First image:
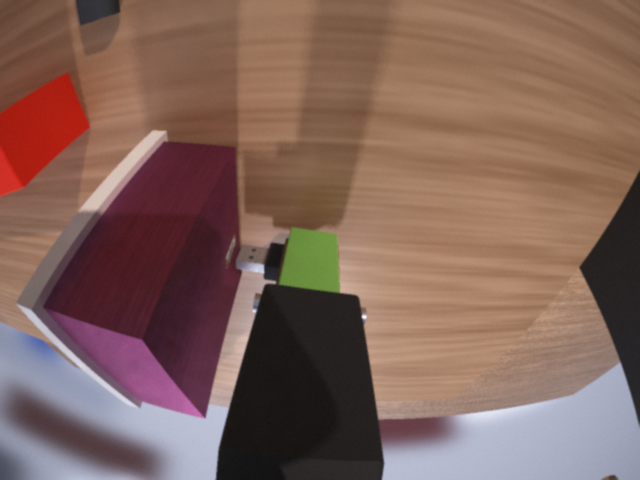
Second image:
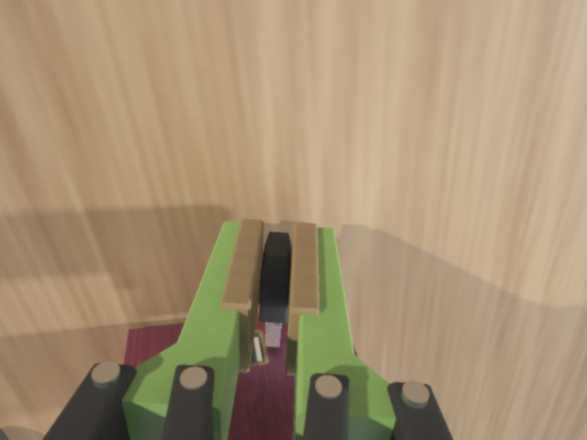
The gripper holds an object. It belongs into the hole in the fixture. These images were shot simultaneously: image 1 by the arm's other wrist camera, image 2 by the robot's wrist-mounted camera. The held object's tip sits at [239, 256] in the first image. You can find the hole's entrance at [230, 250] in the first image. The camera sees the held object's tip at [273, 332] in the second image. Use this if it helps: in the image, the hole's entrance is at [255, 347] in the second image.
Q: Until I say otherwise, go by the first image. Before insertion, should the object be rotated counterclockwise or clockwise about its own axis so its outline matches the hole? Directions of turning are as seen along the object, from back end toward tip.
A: Counterclockwise
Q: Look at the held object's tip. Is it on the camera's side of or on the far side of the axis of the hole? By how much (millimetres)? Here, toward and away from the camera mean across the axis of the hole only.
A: 7 mm to the far side
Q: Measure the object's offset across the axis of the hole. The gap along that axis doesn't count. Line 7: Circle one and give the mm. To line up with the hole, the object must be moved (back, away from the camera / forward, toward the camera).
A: Forward, toward the camera, 7 mm
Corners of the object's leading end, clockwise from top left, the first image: [242, 243], [242, 252], [235, 268], [235, 260]
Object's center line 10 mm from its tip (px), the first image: [262, 259]
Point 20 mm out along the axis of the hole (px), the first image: [279, 257]
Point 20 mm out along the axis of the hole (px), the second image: [256, 298]
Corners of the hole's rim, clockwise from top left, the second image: [245, 333], [260, 332], [265, 361], [249, 363]
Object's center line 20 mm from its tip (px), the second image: [275, 284]
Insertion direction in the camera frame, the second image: [-0.06, 0.85, 0.53]
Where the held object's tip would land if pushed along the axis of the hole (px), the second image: [273, 338]
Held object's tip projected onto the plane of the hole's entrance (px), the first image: [233, 255]
